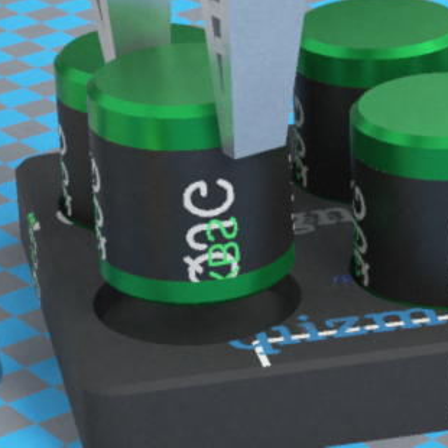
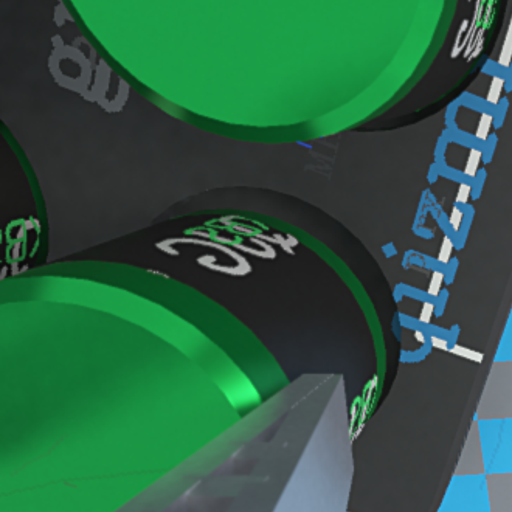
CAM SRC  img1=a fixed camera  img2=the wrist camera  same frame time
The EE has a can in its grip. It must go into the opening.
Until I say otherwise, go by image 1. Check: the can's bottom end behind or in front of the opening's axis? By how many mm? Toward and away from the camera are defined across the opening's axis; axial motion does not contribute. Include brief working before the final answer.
Image 1: leading end at (197, 268), opening at (196, 297)
Image 2: leading end at (253, 343), opening at (263, 327)
Let g be the gap along the axis, d the offset away from image 1's camera, and s the offset to the right in image 1
s ≈ 0.6 mm
In image 1 it looks 6.4 mm out along the axis: 0.9 g + 0.43 d = 6.4
In image 2 it looks 1.0 mm across the axis (down is positive): -0.91 d - 0.42 s = 1.0
Solving: g = 7.8 mm, d = -1.4 mm
Final answer: In front, 1.4 mm
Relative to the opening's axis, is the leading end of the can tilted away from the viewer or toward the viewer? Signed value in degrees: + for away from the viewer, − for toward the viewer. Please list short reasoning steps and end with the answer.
Leading end at (197, 268)
30 mm back along its center line: (189, 140)
If it were straight, that would be at (189, 140)
The difference has a component of 0.1 px away from the viewer
At about 1.72 px/mm, that's 0.1 / 1.72 = 0.1 mm
Its back end leans asin(0.1 / 30) = 0° that way
Final answer: 0
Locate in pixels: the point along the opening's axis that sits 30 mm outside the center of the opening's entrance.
(188, 171)
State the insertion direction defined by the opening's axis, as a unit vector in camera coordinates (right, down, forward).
[0.07, 0.96, 0.28]
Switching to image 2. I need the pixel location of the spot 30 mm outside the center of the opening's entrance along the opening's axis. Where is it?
(175, 393)
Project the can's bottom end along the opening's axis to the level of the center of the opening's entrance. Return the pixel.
(272, 328)
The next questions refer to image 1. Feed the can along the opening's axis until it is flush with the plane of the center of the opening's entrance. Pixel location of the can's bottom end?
(199, 300)
